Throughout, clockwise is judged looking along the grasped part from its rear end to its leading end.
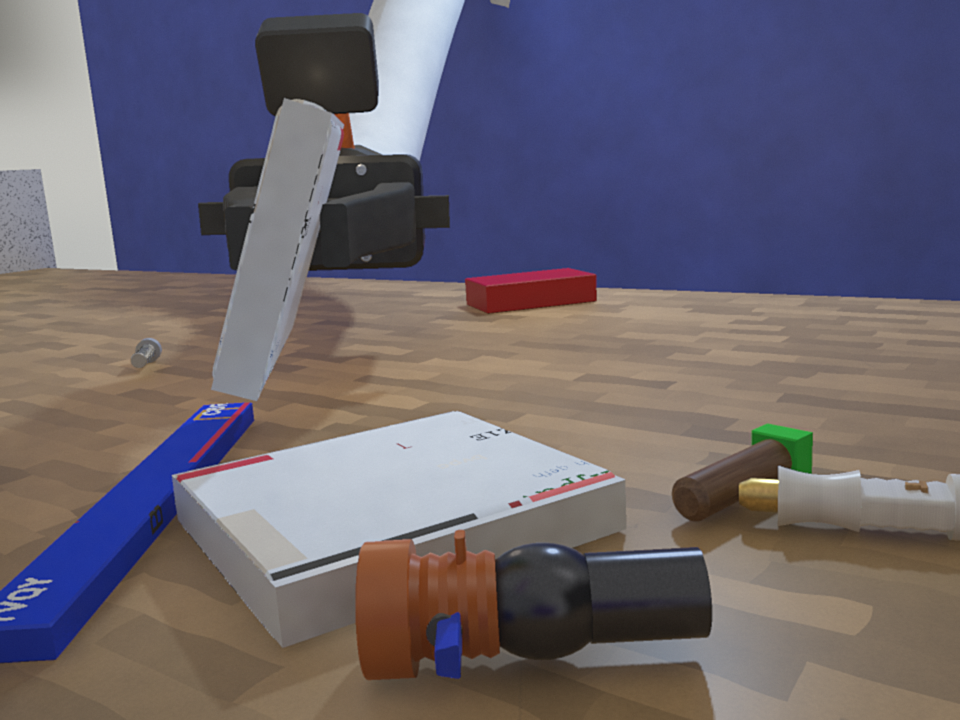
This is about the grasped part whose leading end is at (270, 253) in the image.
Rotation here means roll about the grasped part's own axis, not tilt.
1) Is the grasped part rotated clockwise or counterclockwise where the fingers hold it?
counterclockwise
